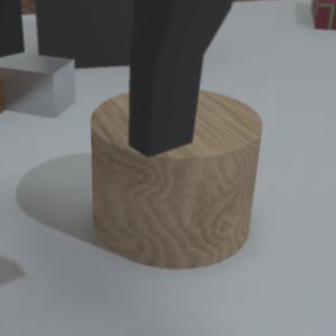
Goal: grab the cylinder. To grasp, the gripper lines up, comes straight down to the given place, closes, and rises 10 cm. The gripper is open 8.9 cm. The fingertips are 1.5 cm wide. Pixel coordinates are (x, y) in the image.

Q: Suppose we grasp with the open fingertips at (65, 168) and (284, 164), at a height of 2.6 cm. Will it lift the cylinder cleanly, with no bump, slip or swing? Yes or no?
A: Yes
